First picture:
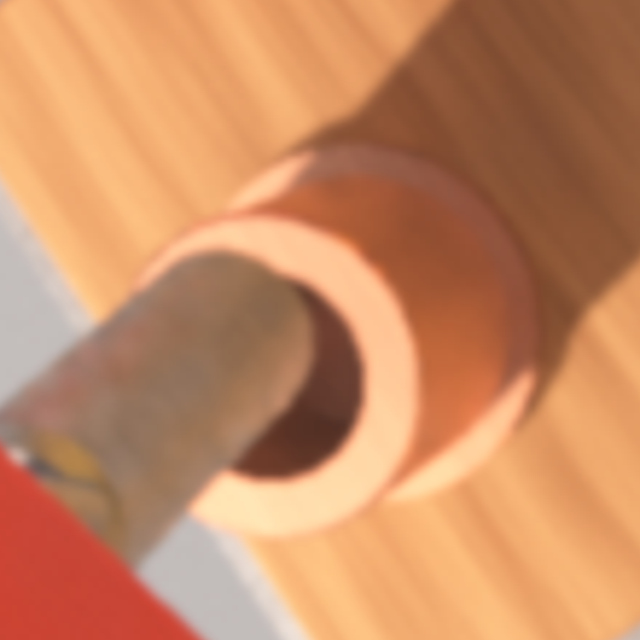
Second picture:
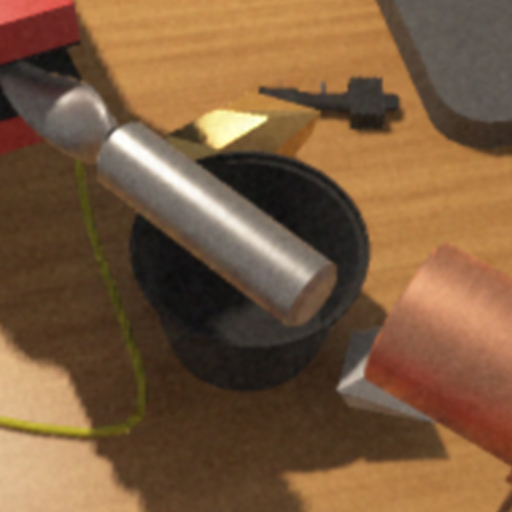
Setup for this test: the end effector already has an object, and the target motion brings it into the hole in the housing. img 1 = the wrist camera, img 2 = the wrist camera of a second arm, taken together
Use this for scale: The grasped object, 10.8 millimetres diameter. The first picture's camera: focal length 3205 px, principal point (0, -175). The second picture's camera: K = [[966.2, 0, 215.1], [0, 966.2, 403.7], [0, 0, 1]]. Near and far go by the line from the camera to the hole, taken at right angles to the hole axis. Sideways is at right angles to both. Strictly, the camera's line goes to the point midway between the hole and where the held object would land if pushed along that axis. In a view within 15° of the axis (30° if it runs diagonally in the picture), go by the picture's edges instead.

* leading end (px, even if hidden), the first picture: (229, 330)
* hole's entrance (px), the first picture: (263, 376)
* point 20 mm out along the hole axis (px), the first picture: (158, 432)
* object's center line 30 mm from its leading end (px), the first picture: (74, 480)
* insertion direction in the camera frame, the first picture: [0.38, 0.00, 0.92]
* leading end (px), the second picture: (316, 299)
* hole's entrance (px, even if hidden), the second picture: (404, 311)
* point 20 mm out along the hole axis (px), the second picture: (280, 240)
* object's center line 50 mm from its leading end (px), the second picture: (66, 112)
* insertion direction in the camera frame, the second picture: [0.82, 0.52, -0.26]
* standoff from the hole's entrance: 11.7 mm
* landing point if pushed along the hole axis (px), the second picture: (388, 341)
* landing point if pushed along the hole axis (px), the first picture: (287, 303)

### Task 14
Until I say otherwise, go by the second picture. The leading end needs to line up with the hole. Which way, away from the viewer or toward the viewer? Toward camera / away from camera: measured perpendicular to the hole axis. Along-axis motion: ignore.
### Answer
toward

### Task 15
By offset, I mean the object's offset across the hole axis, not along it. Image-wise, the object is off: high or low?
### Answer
Low

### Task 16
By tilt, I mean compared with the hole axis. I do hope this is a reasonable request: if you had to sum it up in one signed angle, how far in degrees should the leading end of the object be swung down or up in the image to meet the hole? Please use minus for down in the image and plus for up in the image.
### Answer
+6.3°

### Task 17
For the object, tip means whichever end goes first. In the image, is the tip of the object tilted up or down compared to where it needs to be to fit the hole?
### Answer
down

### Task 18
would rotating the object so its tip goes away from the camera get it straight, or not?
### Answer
yes

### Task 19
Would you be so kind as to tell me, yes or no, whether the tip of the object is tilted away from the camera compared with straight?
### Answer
No
